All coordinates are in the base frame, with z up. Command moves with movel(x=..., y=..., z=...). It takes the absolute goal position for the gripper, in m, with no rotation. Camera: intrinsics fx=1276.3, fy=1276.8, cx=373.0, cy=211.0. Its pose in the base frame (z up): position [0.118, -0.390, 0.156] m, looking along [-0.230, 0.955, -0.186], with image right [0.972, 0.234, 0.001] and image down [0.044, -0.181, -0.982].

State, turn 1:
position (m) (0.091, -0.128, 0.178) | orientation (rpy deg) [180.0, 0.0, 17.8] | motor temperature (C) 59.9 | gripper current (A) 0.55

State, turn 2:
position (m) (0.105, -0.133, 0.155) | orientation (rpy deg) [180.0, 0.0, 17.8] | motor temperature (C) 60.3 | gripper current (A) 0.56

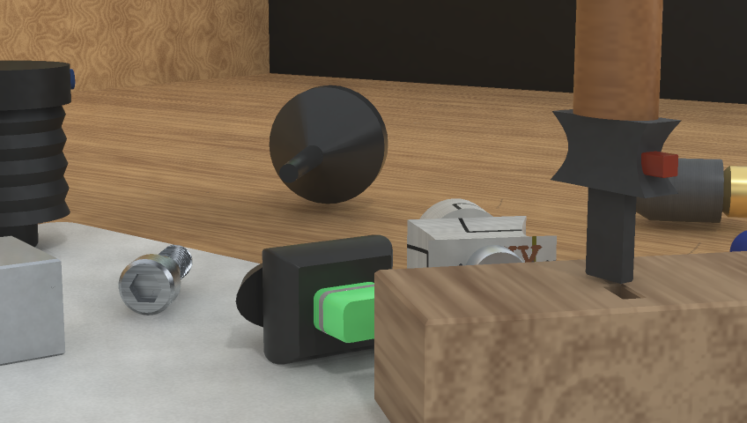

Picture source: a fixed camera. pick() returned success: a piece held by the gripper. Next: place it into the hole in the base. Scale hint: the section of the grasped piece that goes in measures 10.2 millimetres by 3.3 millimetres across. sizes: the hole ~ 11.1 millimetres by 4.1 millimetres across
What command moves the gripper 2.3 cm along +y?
movel(x=0.105, y=-0.110, z=0.155)
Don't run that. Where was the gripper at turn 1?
(0.091, -0.128, 0.178)
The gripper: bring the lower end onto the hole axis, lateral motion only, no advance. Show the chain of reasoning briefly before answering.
Now at (0.105, -0.133, 0.155)
Move by (0.003, -0.007, 0.000)
x: 0.105 + 0.003 = 0.108
y: -0.133 - 0.007 = -0.140
z: 0.155 + 0.000 = 0.155
=> movel(x=0.108, y=-0.140, z=0.155)
